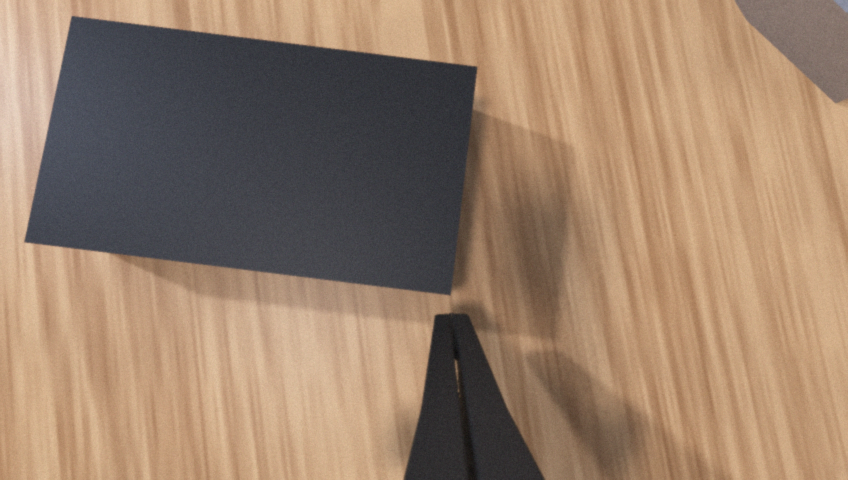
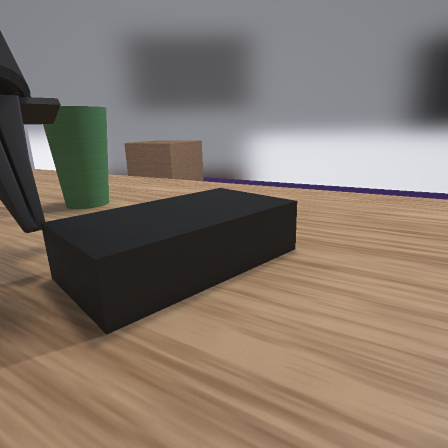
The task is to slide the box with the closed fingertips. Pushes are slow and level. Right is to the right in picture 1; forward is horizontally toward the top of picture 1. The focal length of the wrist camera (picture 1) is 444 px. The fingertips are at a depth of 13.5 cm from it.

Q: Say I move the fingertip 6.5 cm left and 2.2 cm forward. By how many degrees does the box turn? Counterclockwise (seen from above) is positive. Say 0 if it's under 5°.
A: 0

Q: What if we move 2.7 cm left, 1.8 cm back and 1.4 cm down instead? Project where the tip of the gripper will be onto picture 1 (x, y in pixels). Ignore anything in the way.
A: [368, 369]
